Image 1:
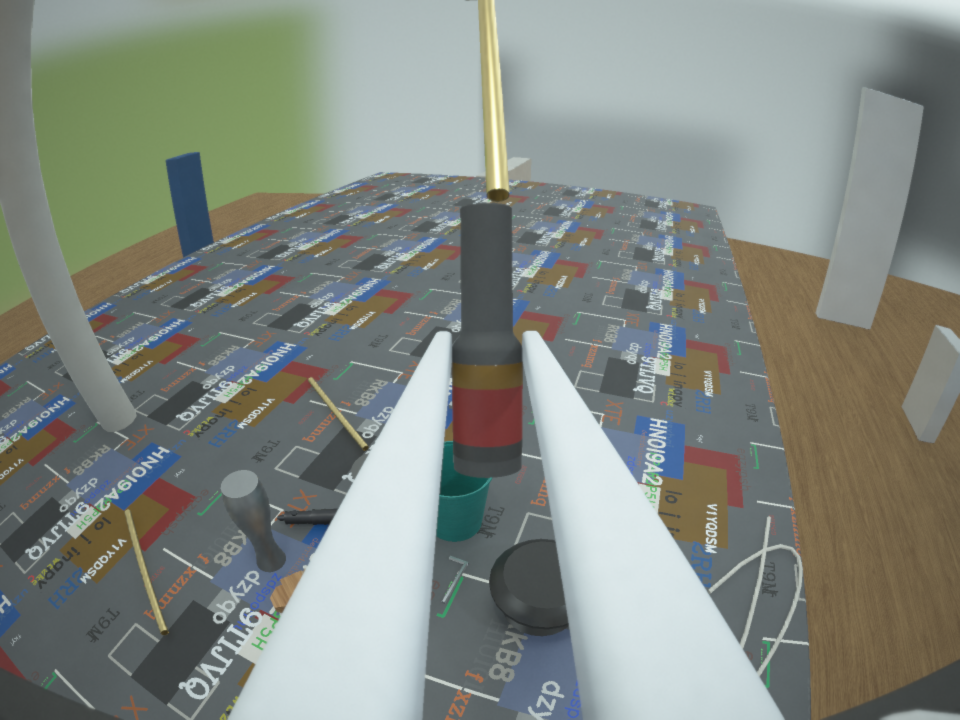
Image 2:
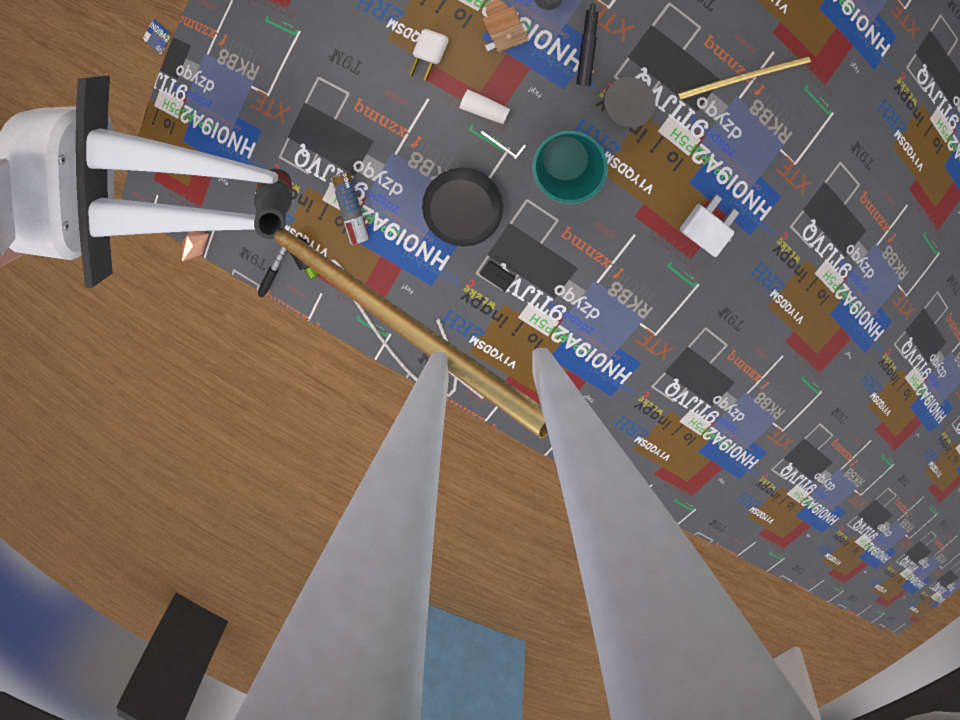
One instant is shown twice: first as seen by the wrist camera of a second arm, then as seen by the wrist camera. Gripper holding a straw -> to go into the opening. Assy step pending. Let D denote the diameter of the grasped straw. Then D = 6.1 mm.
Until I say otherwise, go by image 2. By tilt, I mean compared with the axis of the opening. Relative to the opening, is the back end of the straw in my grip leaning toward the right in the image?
Yes
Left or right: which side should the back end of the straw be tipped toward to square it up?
Left
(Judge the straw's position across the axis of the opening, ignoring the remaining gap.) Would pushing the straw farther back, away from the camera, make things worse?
Yes
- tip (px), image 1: (498, 195)
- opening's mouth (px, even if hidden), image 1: (486, 207)
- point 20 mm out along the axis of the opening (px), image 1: (485, 132)
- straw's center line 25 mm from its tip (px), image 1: (494, 127)
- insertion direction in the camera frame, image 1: [0.01, 0.99, 0.12]
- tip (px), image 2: (281, 235)
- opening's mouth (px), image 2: (269, 223)
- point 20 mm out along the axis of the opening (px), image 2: (267, 240)
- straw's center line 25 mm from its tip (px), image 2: (309, 255)
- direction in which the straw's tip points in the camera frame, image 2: [-0.69, -0.47, 0.55]
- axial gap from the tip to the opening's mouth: 4 mm
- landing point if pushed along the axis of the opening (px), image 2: (281, 232)
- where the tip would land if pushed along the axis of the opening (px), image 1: (498, 210)
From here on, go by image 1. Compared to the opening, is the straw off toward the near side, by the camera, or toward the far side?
Toward the far side, 5 mm.
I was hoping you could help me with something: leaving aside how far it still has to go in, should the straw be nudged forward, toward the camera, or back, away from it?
forward
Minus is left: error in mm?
3 mm
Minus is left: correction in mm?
-3 mm
